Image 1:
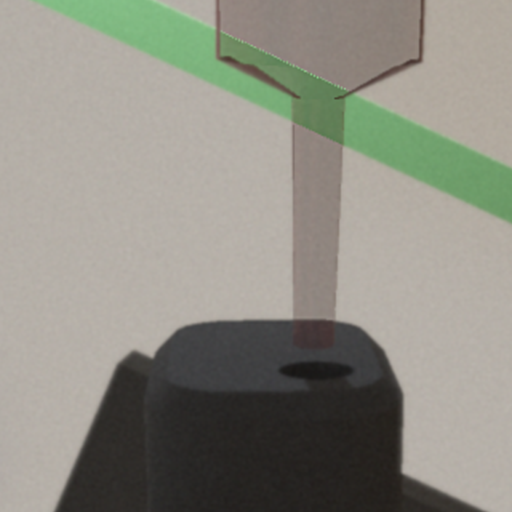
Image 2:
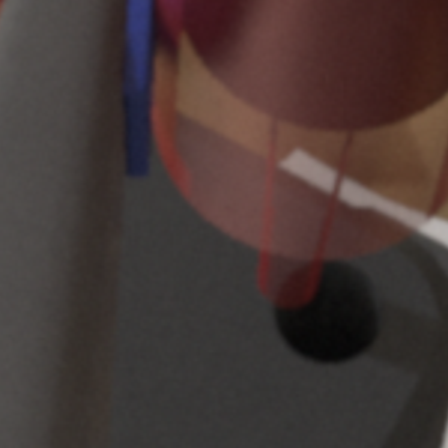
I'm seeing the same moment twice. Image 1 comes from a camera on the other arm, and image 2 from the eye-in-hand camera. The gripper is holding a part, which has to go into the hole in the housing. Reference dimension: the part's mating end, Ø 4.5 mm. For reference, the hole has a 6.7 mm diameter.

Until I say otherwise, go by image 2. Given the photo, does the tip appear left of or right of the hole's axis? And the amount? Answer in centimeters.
0.3 cm left

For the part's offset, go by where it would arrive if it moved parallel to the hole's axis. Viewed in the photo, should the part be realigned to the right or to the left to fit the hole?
Right
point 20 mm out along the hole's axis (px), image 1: (316, 136)

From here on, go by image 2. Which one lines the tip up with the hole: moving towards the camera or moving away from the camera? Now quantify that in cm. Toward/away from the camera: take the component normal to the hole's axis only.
0.1 cm towards
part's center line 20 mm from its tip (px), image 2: (310, 140)
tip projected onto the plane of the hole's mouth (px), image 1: (313, 362)
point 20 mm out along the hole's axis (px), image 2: (344, 175)
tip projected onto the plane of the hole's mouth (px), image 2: (286, 289)
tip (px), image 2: (287, 279)

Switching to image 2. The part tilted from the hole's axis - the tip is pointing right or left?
left
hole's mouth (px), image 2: (328, 311)
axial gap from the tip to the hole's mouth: 0.2 cm
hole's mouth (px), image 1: (316, 370)
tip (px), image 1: (313, 344)
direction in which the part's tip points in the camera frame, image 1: [-0.01, 0.95, 0.32]

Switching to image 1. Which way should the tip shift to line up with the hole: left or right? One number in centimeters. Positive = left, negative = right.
0.0

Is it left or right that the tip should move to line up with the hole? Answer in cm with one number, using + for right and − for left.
0.0
